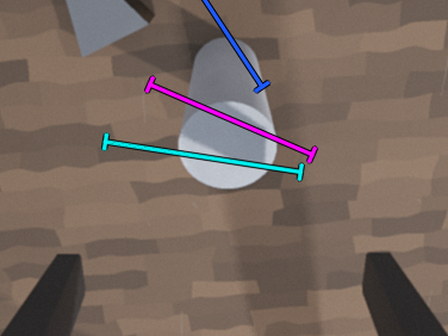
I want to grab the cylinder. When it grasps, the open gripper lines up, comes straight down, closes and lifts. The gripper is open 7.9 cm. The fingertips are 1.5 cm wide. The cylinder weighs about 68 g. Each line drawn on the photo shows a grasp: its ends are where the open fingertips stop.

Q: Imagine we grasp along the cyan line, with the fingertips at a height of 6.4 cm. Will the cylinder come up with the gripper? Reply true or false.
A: false
